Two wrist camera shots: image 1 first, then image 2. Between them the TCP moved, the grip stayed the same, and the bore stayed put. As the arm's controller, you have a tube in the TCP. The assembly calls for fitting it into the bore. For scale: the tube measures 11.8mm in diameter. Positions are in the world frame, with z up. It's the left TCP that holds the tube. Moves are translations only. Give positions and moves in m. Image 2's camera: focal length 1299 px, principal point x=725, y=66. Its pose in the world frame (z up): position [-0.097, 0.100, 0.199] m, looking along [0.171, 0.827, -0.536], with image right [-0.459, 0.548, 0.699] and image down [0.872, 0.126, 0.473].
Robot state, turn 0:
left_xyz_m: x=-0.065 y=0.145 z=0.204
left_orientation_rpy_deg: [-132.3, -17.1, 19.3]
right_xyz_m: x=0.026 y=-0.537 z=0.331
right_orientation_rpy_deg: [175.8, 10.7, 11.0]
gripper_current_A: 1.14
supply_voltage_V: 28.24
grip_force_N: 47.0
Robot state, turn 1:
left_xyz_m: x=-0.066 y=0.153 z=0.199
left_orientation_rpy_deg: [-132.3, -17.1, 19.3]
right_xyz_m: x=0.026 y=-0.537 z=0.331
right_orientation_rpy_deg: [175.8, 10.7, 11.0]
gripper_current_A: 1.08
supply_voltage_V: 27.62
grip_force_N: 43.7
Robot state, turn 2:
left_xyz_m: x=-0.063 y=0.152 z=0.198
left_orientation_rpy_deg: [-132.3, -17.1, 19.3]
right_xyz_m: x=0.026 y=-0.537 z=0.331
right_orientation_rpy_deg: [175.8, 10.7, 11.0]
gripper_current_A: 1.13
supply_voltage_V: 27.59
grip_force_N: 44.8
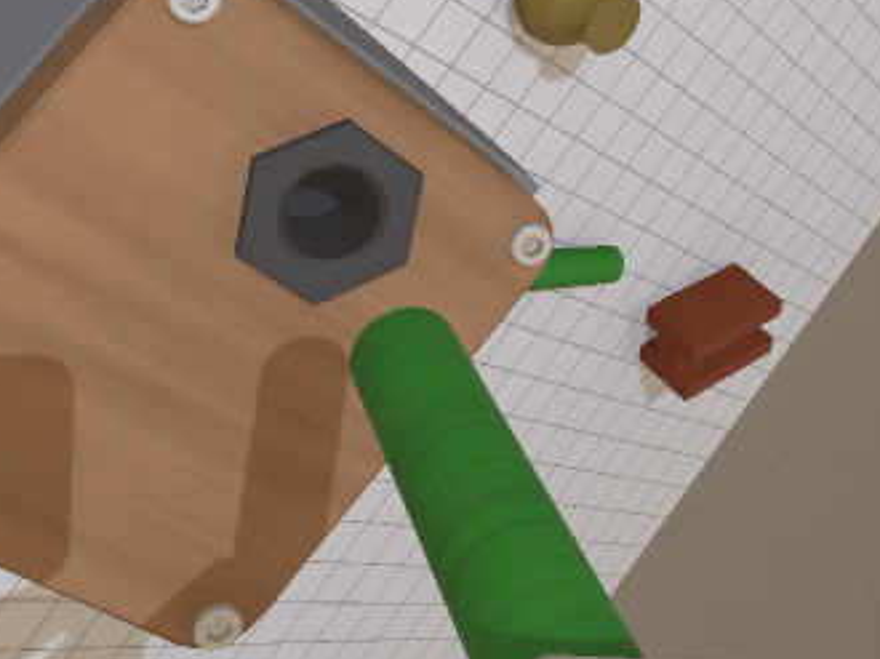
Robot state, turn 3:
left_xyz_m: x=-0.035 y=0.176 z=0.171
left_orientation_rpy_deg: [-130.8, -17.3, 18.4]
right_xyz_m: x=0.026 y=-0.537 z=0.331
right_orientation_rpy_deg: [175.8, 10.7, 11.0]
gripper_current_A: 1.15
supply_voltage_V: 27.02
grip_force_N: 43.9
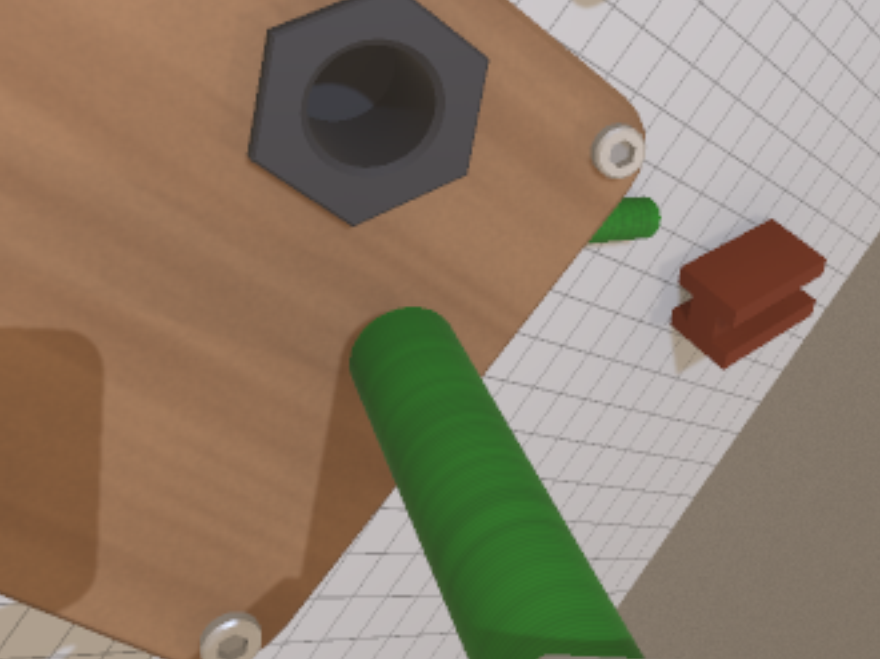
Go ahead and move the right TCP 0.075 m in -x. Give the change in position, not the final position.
x=-0.075 y=0.000 z=0.000
